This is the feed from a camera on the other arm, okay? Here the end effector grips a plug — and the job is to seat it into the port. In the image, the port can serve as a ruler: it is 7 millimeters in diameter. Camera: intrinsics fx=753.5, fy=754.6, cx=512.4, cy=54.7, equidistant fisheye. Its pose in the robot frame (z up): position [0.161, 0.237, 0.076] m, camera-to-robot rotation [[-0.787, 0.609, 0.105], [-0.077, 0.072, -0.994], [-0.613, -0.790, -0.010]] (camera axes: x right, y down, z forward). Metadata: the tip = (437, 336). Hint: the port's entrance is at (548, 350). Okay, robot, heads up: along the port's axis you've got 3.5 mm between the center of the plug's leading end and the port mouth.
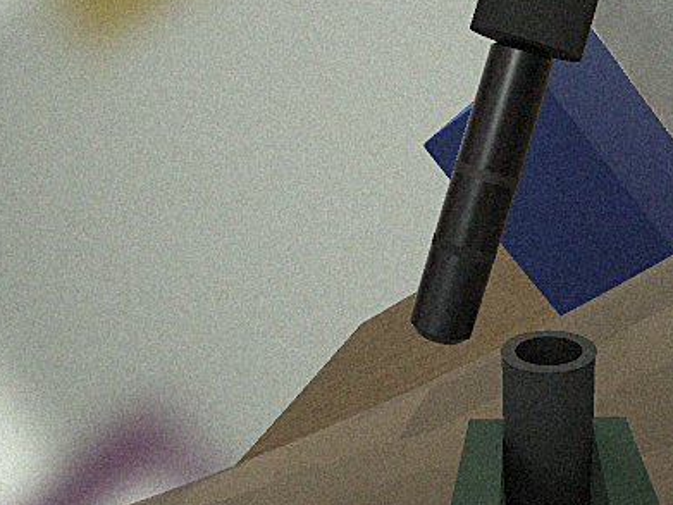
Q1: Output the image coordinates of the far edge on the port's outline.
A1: (546, 336)
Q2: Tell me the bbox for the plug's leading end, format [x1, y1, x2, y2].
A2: [415, 327, 459, 345]
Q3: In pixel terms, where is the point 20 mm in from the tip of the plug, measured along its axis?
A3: (495, 143)
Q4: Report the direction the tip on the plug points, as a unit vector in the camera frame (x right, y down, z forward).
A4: [-0.29, 0.95, -0.09]
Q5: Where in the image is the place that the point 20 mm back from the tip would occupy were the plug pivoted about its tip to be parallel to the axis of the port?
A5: (430, 138)
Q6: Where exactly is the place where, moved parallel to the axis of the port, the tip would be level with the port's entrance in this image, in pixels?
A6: (439, 366)
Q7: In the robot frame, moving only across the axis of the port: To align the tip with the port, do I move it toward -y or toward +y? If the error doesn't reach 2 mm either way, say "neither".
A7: -y
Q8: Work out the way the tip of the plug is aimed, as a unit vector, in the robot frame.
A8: [0.80, 0.18, -0.58]
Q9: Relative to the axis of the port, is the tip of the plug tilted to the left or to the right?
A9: Left
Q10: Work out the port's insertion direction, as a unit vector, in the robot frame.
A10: [0.61, 0.00, -0.80]
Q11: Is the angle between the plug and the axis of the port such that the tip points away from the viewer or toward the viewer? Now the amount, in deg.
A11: 9° toward
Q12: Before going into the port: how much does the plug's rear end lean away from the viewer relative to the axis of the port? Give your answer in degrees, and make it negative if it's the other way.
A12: 9
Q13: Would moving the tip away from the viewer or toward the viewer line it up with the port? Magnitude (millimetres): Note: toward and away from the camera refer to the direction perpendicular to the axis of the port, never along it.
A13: 3.2 mm away
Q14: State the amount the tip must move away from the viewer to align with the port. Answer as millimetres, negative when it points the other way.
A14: 3.2
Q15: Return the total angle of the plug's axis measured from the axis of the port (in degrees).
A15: 20
